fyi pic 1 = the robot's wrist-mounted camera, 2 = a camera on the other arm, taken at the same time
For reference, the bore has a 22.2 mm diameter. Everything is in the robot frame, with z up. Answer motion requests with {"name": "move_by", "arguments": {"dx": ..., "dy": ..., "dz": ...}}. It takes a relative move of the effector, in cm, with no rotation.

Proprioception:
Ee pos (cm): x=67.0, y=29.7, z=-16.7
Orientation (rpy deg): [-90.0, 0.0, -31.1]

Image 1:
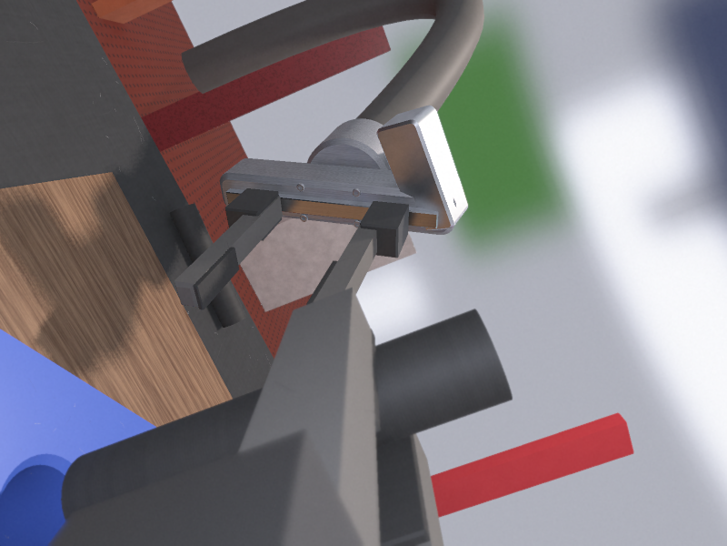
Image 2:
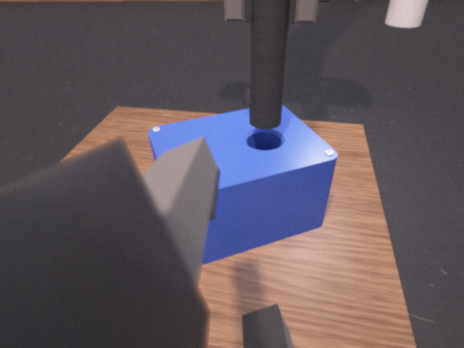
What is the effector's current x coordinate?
67.0
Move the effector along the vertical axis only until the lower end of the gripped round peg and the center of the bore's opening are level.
{"name": "move_by", "arguments": {"dx": 0.0, "dy": 0.0, "dz": -1.2}}
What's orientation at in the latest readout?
[-90.0, 0.0, -31.1]
